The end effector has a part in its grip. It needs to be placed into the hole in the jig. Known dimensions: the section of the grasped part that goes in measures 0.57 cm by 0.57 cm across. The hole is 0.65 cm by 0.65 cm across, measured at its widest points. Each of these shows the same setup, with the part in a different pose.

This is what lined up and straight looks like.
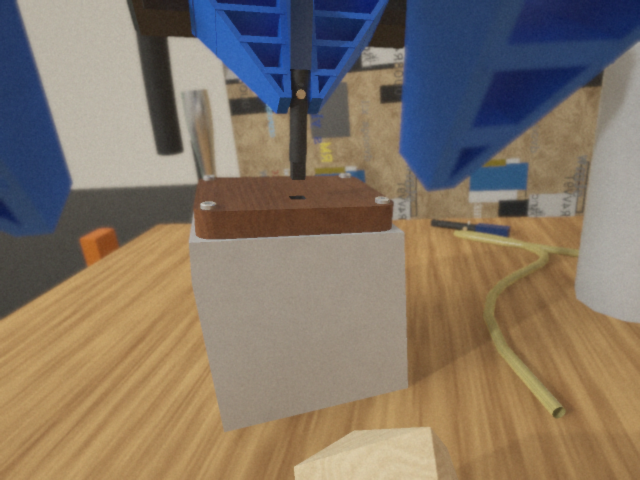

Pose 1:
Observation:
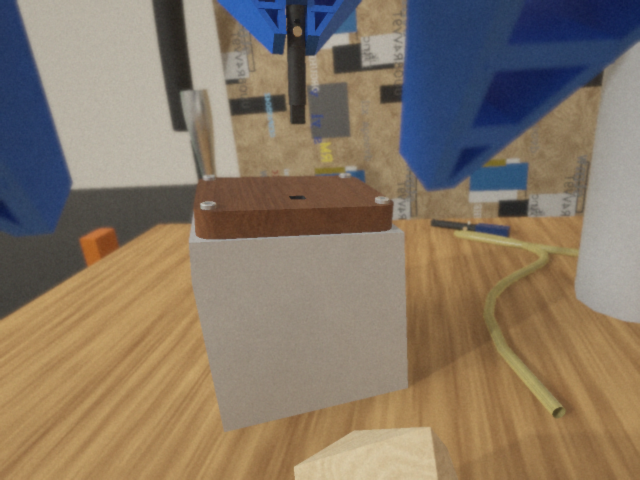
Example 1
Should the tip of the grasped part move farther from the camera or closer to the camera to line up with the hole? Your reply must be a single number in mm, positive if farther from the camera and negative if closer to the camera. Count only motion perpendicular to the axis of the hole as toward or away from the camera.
-2.3
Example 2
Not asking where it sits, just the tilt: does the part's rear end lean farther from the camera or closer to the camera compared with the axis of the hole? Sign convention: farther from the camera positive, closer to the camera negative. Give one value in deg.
-1
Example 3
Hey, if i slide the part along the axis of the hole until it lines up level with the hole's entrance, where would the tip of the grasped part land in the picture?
(297, 196)

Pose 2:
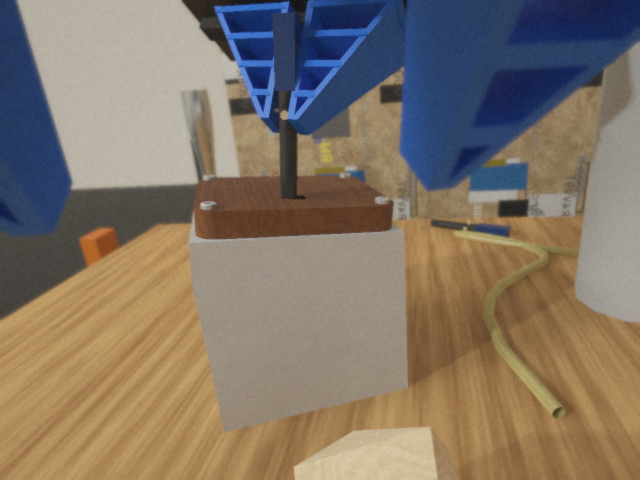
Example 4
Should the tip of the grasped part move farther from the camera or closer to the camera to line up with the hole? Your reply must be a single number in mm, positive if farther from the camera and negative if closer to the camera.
0.5
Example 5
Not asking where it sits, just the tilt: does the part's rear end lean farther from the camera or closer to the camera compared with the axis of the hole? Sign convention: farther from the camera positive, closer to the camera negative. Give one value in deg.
0
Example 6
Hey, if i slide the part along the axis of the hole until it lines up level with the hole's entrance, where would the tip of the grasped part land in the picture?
(289, 197)

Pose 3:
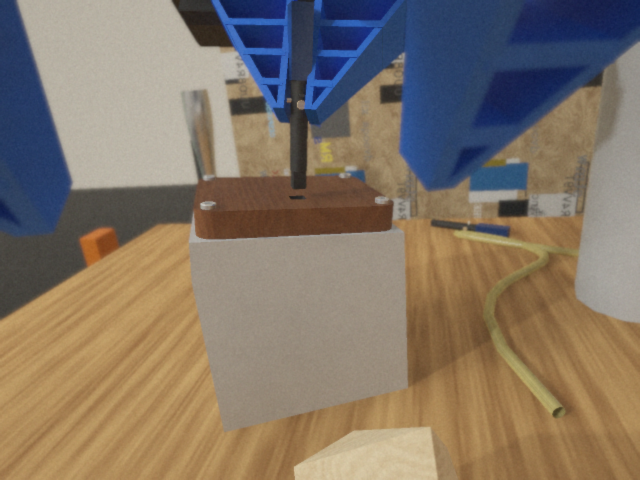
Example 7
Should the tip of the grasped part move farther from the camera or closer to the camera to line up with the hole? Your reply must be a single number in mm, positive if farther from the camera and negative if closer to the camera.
-0.1
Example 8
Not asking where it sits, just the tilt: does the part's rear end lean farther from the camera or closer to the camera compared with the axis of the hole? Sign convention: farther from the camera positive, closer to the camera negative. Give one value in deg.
0
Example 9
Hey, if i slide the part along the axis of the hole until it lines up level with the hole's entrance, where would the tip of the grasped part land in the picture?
(298, 197)

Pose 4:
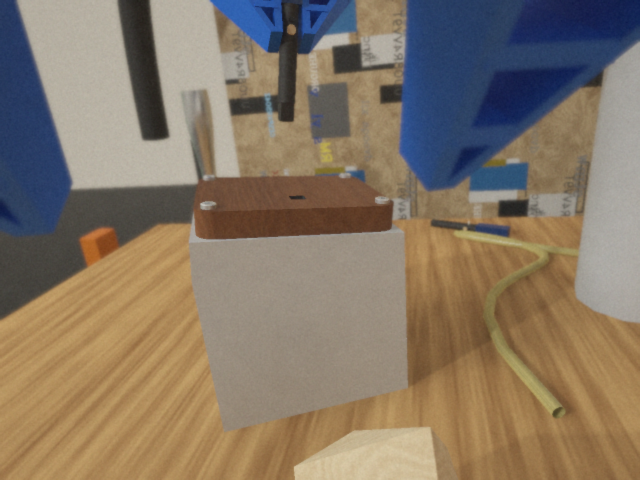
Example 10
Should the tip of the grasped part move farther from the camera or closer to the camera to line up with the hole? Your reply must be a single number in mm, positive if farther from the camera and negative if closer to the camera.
-3.8
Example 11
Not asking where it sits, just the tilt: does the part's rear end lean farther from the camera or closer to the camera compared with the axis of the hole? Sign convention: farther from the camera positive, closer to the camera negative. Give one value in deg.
1
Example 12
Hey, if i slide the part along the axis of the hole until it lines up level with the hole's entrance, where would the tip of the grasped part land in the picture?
(285, 195)

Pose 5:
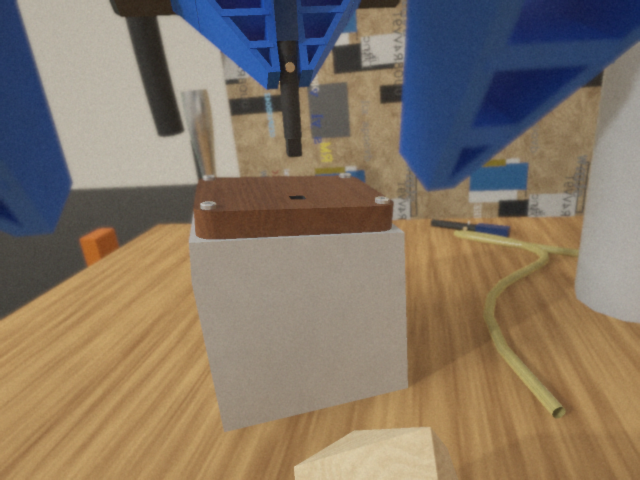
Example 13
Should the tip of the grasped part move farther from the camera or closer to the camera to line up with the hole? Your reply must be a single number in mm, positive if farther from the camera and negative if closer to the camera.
1.8
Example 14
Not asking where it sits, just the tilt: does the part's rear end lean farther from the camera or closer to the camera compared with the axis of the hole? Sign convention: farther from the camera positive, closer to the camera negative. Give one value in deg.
-4
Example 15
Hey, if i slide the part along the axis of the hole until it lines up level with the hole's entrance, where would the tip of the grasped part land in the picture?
(294, 198)

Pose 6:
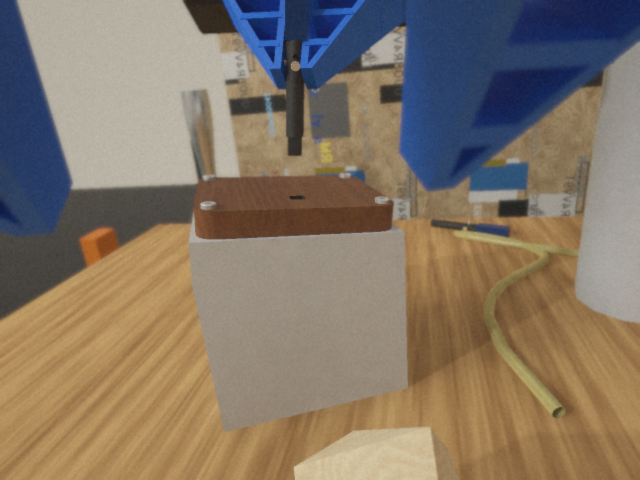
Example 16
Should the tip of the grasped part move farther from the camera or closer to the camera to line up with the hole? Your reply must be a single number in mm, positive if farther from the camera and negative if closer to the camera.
0.6
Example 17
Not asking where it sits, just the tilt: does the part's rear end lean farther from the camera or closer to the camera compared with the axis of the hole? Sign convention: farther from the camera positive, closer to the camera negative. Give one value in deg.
0
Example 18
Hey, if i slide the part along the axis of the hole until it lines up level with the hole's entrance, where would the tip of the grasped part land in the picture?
(294, 197)
